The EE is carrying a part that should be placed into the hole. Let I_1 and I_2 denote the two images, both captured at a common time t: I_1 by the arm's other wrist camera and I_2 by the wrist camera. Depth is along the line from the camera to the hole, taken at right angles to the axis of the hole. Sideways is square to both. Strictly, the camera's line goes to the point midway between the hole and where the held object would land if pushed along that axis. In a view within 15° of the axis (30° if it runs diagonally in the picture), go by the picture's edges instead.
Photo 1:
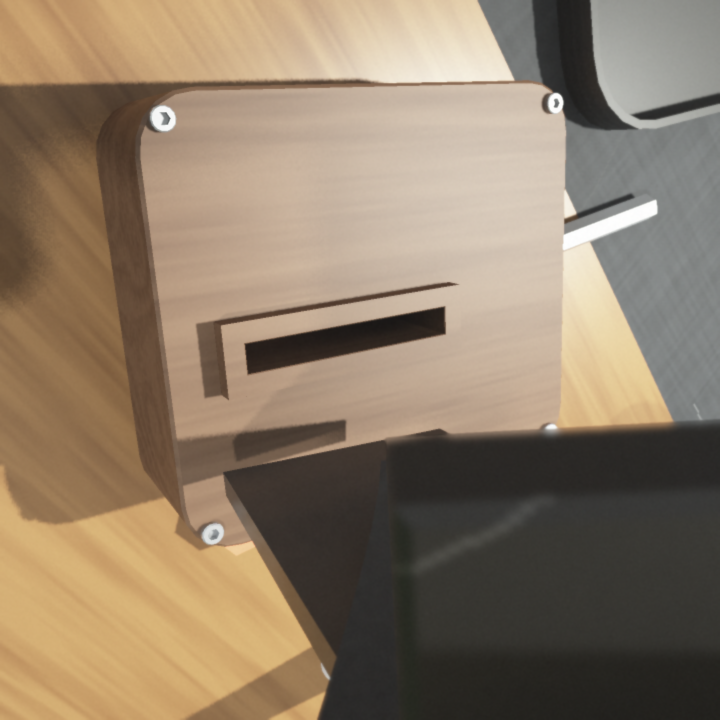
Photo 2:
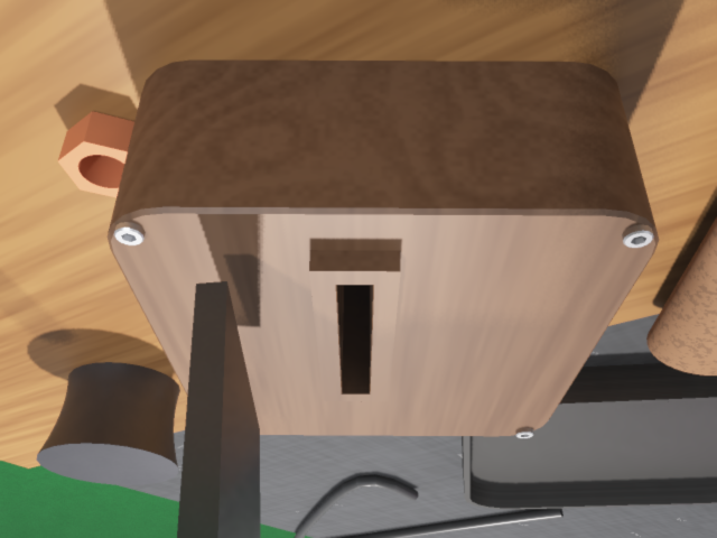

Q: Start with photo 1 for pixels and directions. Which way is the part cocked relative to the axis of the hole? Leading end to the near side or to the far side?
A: far side
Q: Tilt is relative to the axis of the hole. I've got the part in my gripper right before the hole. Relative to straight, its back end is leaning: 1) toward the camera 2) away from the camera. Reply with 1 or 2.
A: 1
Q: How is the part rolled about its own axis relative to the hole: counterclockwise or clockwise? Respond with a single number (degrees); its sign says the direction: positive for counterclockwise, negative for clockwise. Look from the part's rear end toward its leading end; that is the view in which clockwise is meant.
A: 0
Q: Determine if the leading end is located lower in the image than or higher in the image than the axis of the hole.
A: lower
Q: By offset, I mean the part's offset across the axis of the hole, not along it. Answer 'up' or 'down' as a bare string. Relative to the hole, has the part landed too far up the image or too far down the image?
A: down
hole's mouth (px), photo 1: (352, 338)
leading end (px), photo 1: (337, 460)
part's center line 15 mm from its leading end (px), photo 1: (361, 481)
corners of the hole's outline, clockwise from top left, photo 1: (244, 343), (444, 306), (445, 333), (248, 374)
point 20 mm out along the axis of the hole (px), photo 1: (402, 358)
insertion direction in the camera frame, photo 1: [-0.50, -0.22, 0.84]
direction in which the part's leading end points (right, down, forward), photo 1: [-0.34, -0.14, 0.93]
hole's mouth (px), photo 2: (355, 347)
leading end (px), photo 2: (232, 365)
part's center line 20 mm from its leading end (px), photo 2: (229, 465)
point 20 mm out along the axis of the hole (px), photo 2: (354, 443)
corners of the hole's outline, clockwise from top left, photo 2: (336, 285), (373, 285), (369, 394), (342, 393)
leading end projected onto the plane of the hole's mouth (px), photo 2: (236, 323)
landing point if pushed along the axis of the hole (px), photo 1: (318, 447)
